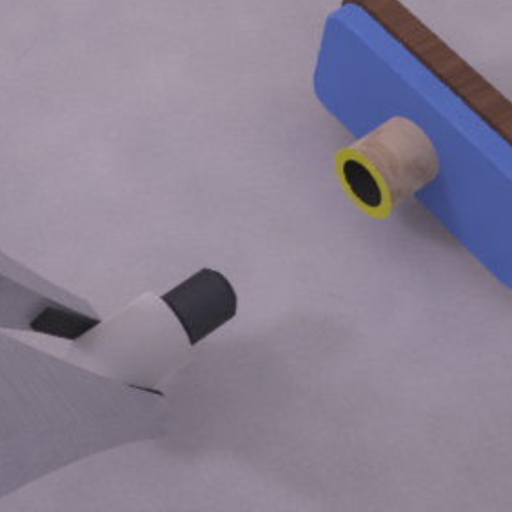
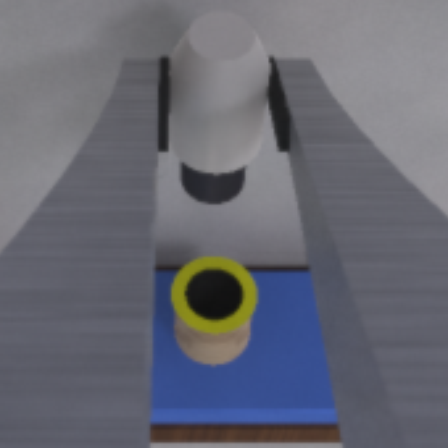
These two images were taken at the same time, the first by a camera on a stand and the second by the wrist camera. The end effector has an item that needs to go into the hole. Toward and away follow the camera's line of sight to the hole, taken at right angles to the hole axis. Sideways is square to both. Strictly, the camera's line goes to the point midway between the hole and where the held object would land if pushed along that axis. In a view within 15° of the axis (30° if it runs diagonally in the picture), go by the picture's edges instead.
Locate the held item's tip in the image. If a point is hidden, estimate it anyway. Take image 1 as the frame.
(224, 287)

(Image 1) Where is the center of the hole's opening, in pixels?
(362, 183)

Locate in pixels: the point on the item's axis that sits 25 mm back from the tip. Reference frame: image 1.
(121, 358)

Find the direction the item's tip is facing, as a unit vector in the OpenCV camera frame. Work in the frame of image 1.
[0.78, -0.46, 0.43]

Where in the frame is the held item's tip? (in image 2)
(212, 182)

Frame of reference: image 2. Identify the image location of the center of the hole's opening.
(214, 293)

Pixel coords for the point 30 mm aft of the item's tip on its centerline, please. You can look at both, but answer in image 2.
(219, 73)

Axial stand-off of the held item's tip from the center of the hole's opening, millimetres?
39 mm

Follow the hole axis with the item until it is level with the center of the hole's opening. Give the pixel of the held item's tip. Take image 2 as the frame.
(206, 293)

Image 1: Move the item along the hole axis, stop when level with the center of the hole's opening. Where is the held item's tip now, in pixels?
(366, 188)

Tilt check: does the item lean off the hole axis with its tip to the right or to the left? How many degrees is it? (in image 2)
left, 0.5°

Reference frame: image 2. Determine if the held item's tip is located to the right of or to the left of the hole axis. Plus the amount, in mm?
left, 2 mm

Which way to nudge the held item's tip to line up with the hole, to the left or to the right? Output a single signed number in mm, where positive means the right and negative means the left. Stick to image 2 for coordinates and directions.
+2
